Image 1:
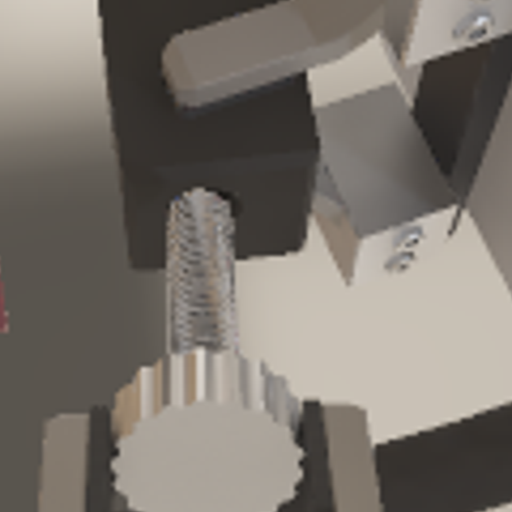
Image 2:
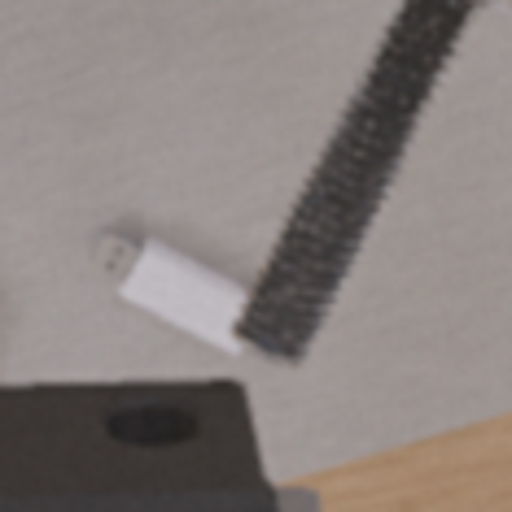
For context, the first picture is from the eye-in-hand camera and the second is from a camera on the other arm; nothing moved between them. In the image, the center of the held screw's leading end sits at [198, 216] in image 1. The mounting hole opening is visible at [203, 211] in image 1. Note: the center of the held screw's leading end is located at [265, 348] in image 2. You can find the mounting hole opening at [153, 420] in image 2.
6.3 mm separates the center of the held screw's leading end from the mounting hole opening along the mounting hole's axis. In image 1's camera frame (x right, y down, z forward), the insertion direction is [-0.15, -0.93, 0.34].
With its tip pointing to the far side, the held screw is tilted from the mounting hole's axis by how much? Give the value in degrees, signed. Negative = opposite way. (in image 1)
26
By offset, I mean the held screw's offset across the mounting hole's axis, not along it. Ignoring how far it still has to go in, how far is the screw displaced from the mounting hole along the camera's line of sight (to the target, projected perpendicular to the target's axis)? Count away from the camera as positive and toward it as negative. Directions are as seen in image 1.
-10.5 mm
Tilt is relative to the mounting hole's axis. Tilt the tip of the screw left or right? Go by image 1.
Left
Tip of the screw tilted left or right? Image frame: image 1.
Right
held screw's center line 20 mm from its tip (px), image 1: [202, 323]
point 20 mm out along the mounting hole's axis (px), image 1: [225, 352]
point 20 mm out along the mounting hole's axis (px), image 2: [150, 213]
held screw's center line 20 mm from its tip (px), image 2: [366, 147]
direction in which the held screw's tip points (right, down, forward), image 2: [-0.42, 0.84, 0.35]
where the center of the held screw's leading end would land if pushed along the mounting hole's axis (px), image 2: [263, 409]
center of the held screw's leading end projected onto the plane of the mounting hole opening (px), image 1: [191, 170]
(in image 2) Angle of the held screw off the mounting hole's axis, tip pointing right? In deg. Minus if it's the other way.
-25
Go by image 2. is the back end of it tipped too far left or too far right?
right
